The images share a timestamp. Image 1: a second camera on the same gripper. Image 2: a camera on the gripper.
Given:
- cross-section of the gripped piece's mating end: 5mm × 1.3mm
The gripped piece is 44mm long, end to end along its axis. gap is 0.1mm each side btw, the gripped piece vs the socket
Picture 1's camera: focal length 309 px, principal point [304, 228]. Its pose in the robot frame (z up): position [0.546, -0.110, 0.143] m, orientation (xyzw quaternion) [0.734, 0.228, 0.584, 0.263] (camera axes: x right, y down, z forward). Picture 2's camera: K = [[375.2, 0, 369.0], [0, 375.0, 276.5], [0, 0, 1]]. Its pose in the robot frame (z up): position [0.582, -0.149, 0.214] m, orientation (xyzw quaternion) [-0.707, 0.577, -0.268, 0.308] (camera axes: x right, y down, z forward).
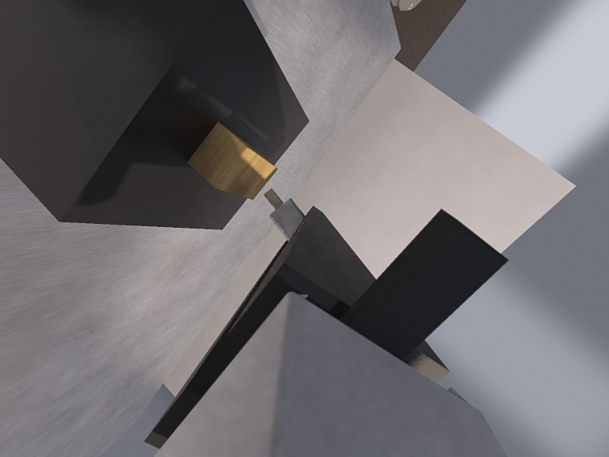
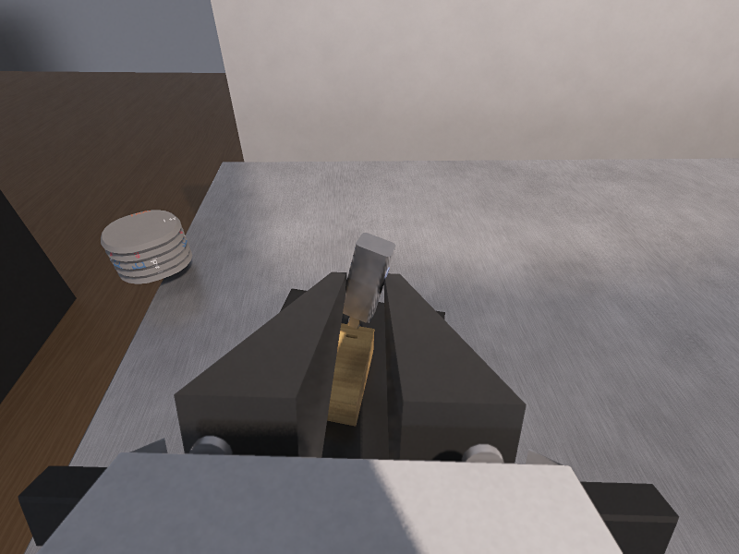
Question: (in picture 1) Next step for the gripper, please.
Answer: Tilt the gripped piece's back end 10° toward the top of the picture and 4° to the near side, pivoting on its leading end. Twist it 8° counterclockwise, as seen from its back end. Move the gripped piece 1.4 mm to the near side. Then slide it straight in.
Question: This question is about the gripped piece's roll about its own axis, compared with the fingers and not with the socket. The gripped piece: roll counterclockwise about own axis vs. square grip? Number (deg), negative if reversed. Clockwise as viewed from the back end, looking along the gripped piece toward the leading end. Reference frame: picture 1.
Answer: -17
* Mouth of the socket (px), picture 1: [259, 184]
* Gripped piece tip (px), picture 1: [267, 191]
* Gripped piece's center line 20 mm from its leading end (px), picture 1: [294, 224]
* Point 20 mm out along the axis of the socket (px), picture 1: [290, 211]
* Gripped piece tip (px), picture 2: [353, 326]
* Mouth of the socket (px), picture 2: [352, 336]
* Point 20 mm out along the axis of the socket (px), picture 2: [351, 303]
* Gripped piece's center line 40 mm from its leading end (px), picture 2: [374, 252]
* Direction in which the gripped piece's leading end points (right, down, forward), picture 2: [-0.21, 0.74, 0.64]
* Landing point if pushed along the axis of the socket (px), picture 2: [353, 333]
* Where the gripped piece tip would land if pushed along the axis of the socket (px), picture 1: [260, 185]
